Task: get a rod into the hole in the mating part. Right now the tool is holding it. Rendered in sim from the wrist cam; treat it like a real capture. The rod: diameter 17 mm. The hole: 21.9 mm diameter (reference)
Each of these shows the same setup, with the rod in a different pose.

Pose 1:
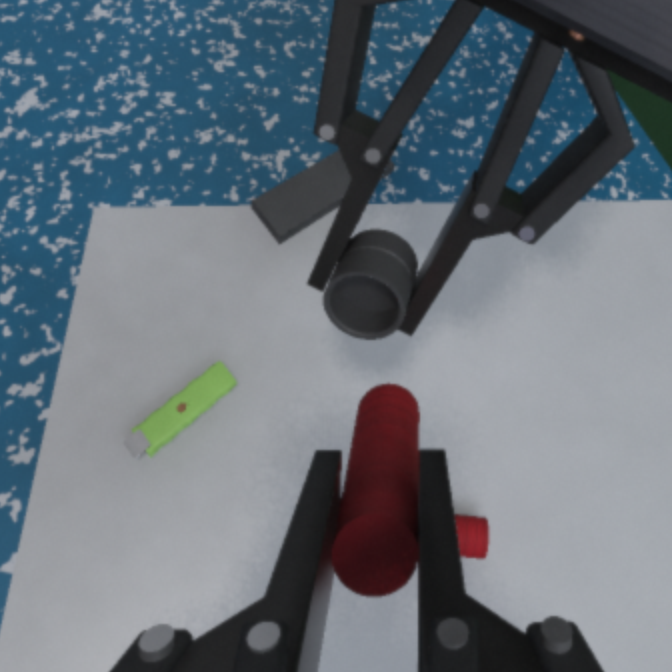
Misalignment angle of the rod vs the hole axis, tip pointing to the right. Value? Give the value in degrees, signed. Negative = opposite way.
-4
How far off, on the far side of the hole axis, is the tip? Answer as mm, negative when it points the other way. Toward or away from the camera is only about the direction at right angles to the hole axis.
8.5
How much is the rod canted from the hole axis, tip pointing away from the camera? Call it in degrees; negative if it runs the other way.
21
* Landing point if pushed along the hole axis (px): (406, 343)

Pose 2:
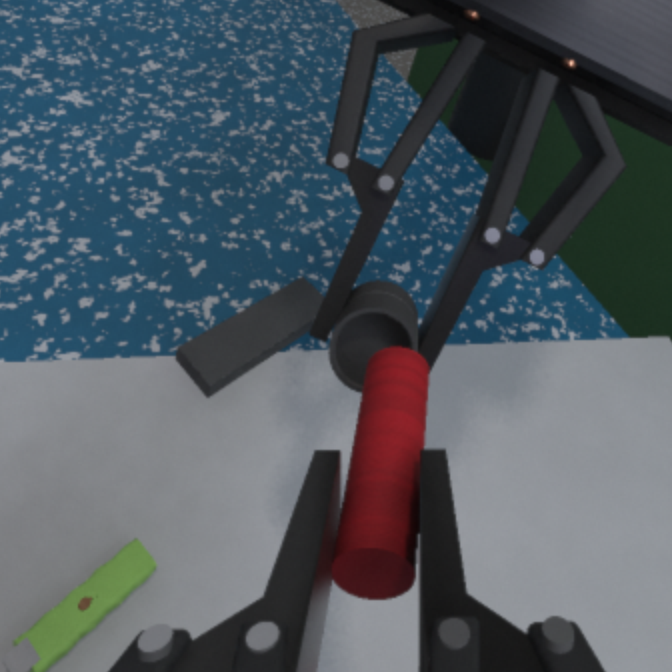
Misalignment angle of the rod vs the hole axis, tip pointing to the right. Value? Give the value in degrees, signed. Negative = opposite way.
1
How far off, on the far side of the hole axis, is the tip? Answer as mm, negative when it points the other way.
-1.1
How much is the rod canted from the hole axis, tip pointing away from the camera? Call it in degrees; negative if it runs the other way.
-21
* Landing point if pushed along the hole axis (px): (399, 350)

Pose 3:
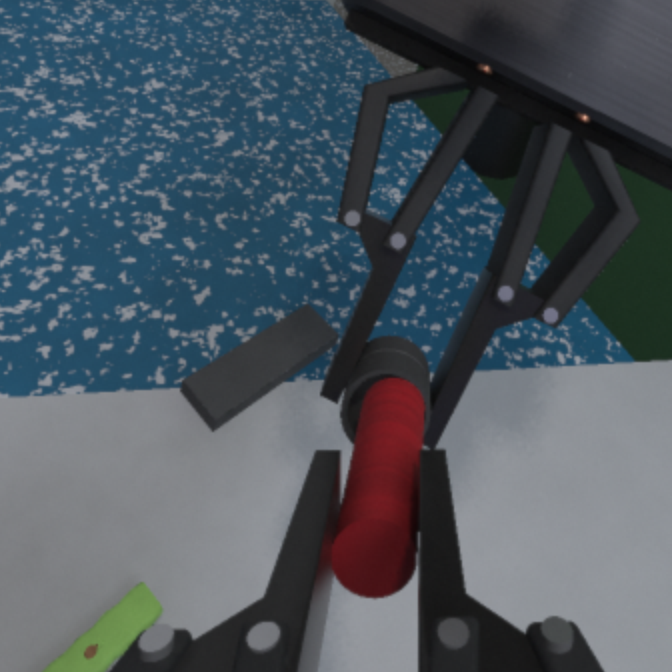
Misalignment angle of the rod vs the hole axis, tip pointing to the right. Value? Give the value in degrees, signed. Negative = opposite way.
2
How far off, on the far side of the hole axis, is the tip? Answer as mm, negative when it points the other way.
-6.0
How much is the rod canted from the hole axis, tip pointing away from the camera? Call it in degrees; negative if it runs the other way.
-3
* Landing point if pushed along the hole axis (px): (394, 393)

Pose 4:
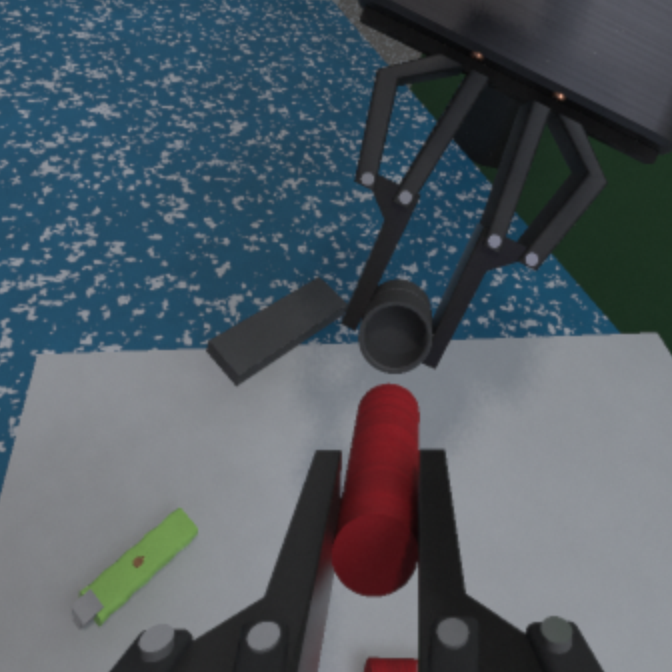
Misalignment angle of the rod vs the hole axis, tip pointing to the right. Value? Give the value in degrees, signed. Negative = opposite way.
0
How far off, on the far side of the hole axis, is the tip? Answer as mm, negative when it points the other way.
0.0
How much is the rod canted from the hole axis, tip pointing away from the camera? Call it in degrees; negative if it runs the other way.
0
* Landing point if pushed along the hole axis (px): (395, 338)

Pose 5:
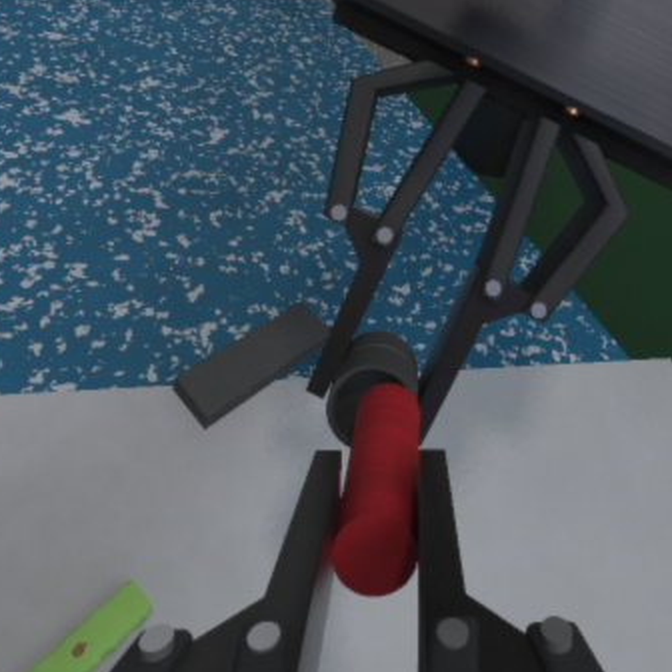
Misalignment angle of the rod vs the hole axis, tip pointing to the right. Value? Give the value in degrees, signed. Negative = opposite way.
0
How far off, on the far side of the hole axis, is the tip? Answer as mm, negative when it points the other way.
-2.5
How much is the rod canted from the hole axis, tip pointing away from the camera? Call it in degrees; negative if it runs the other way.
0
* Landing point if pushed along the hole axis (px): (389, 402)

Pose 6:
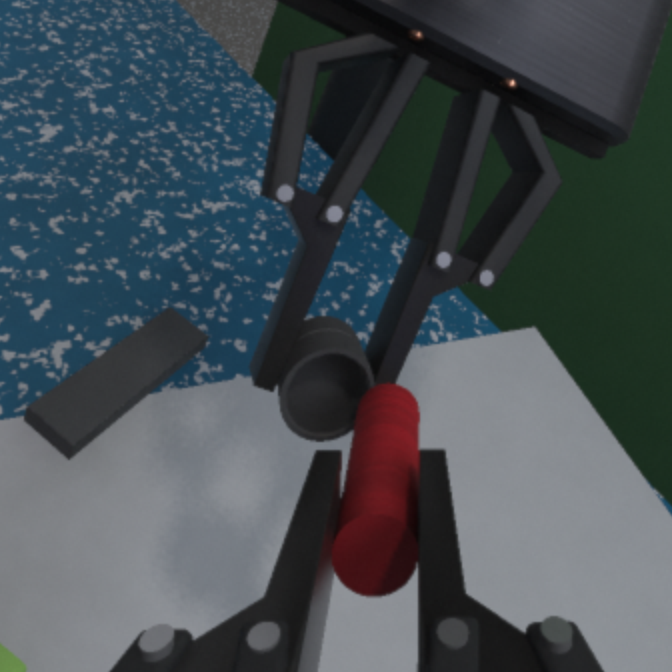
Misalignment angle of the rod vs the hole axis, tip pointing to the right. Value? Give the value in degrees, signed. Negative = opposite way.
14
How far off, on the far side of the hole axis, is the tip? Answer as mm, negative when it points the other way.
10.3
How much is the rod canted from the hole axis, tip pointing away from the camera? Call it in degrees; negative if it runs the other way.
5
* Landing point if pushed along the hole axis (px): (385, 407)

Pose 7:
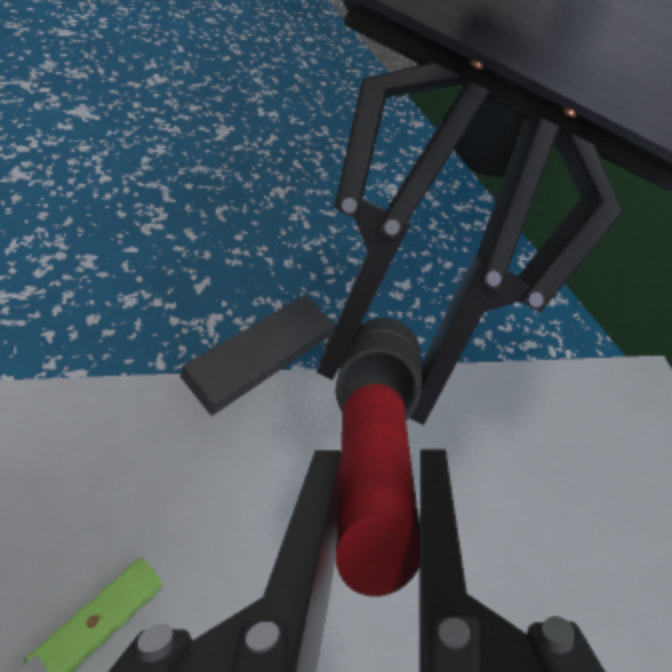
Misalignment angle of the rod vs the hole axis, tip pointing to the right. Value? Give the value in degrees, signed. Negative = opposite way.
-5
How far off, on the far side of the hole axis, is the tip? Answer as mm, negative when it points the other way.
-2.6
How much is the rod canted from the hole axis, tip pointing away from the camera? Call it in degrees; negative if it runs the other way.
1
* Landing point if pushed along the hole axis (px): (378, 381)

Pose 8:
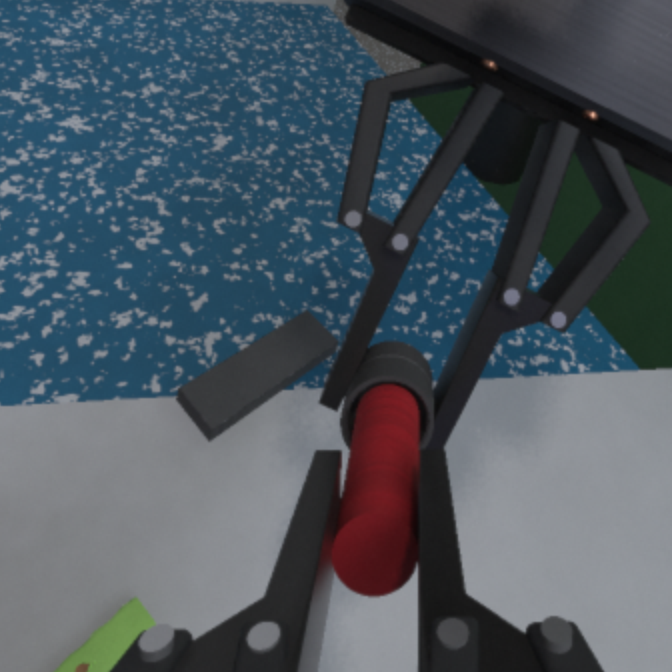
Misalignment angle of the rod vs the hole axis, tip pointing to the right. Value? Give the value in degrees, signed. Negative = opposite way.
0
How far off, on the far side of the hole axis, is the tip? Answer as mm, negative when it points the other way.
-2.0
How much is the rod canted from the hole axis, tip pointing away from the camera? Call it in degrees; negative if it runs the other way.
0
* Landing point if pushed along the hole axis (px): (387, 414)
